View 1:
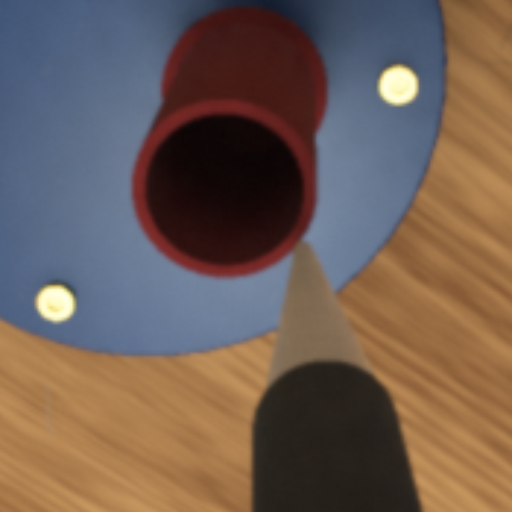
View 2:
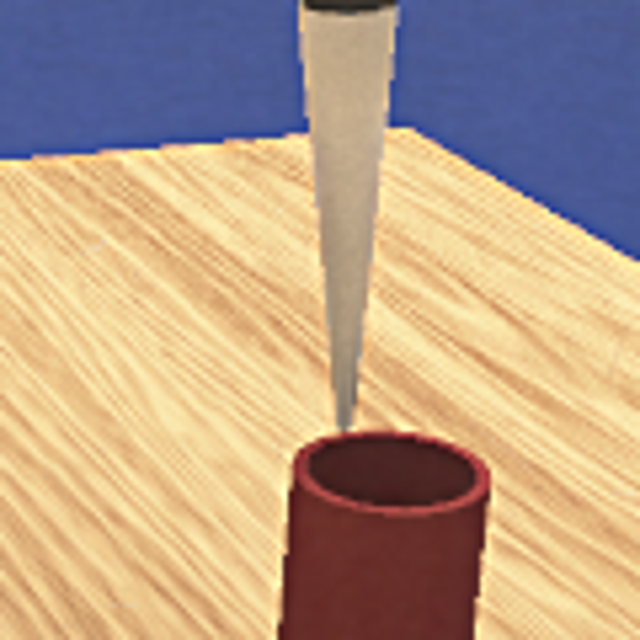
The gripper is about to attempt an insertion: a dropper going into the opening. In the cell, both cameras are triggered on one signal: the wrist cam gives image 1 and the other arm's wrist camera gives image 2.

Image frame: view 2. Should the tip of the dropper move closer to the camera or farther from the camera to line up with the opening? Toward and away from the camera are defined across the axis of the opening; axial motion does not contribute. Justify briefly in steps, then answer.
View 2: tip at [344, 427], opening at [391, 470]
View 1: tip at [303, 249], opening at [224, 190]
Let g be the gap along the axis, d the offset away from view 2's camera, and s the offset to the right in view 2
s ≈ -5.5 mm
In view 2 it looks 4.3 mm out along the axis: 0.91 g + 0.42 d = 4.3
In view 1 it looks 4.8 mm out along the axis: 0.31 g + 0.78 d + 0.55 s = 4.8
Solving: g = 0.1 mm, d = 10.0 mm
Final answer: closer
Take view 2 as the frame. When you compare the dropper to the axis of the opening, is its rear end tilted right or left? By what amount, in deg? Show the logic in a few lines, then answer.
Tip at [344, 427]
30 mm back along its center line: [347, 168]
If it were straight, that would be at [364, 165]
The difference has a component of 17.2 px left
At about 9.54 px/mm, that's 17.2 / 9.54 = 1.8 mm
Its rear end leans asin(1.8 / 30) = 3° that way, so its tip points right
Final answer: 3° left
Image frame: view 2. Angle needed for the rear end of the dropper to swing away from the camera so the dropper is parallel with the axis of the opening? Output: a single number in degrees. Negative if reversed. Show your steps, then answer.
Tip at [344, 427]
30 mm back along its center line: [347, 168]
If it were straight, that would be at [364, 165]
The difference has a component of 3.9 px closer to the camera
At about 2.89 px/mm, that's 3.9 / 2.89 = 1.3 mm
Its rear end leans asin(1.3 / 30) = 2° that way, so its tip points farther from the camera
Final answer: 2
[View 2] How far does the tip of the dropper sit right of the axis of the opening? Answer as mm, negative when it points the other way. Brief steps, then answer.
Tip at [344, 427], opening at [391, 470]
Gap along the axis ≈ 0.2 mm
Pushed straight in, it lands at [344, 428]
Its miss has a component of 51.0 px left
Scale that way ≈ 9.35 px/mm
Offset = 51.0 / 9.35 = 5.5 mm
Final answer: -5.5
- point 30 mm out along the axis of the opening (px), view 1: [204, 290]
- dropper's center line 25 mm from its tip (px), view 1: [312, 323]
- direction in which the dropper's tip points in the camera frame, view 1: [-0.08, -0.24, 0.97]
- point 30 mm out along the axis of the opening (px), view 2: [415, 200]
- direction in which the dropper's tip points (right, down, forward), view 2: [0.04, 0.97, 0.25]
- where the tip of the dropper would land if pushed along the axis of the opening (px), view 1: [303, 248]
